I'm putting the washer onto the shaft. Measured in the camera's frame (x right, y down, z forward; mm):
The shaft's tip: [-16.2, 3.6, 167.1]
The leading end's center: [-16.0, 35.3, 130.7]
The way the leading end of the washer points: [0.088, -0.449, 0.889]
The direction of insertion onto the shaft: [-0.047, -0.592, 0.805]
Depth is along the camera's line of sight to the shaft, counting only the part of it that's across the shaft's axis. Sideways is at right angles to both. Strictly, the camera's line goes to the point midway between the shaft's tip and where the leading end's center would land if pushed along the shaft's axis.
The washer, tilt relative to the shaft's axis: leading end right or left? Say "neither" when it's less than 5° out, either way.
Right

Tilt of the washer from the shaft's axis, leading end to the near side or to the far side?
Far side

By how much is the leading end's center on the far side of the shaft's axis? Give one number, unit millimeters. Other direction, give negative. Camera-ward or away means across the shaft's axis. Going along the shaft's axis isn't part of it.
4.1

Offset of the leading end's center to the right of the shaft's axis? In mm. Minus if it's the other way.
-1.7
